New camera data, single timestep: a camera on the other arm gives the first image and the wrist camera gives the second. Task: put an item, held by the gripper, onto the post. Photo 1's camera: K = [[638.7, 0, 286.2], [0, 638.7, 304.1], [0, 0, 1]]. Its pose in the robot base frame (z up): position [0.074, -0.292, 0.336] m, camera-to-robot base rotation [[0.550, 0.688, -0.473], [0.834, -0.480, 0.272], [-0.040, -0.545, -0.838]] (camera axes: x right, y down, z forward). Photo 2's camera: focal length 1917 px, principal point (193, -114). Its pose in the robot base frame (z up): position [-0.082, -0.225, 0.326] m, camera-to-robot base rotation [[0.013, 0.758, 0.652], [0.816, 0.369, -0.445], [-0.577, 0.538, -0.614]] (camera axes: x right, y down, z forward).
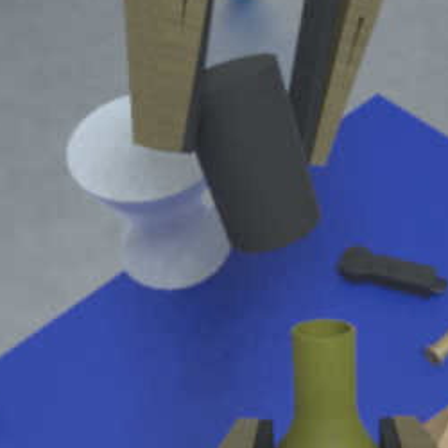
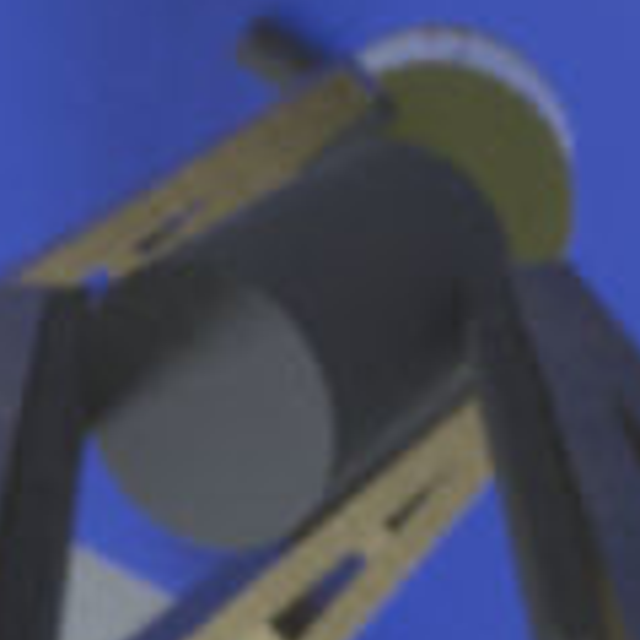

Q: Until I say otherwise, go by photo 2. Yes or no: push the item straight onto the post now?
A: No. Tilt the item's tail end 21.0° right and 5.2° towards the camera, pivoting on its leading end. Shift the item 1.7 mm right and 9.5 mm away from the camera. Then slide it straight on.
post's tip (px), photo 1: (323, 328)
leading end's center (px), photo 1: (275, 228)
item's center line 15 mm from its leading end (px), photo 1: (246, 141)
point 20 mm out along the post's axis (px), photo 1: (319, 202)
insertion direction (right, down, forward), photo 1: [0.04, 0.96, 0.28]
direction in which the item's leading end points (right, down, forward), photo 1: [0.28, 0.80, 0.53]
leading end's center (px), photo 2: (401, 258)
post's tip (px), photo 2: (417, 322)
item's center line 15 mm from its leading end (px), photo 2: (291, 338)
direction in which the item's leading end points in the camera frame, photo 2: [0.51, -0.14, 0.85]
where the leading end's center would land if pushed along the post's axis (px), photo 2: (413, 191)
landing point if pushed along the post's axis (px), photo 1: (279, 317)
